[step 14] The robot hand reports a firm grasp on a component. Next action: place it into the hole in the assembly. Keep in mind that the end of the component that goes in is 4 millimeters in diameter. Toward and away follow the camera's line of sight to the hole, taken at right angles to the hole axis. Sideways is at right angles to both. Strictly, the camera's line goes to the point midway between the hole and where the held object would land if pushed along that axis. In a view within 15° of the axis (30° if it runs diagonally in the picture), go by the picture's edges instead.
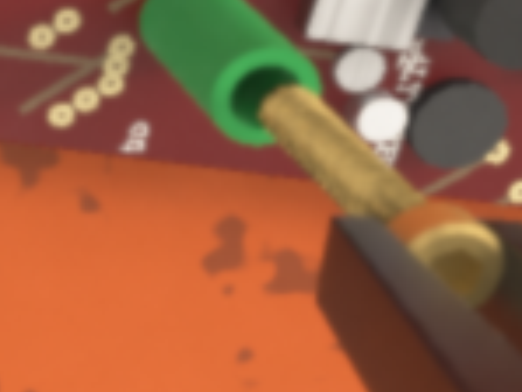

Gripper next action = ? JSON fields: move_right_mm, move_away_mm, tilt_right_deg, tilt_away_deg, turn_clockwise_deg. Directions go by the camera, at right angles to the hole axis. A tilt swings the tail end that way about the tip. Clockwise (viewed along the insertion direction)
{"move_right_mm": -0.4, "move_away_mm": 0.0, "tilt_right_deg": 0, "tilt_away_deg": 0, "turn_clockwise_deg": 0}
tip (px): (288, 111)
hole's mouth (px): (265, 96)
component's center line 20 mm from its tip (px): (435, 257)
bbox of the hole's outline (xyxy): [229, 64, 301, 129]
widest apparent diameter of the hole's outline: 75 px
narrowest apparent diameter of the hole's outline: 62 px

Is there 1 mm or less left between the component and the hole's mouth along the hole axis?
no
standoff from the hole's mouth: 2.9 mm
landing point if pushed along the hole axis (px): (270, 93)
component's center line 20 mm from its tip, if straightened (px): (435, 260)
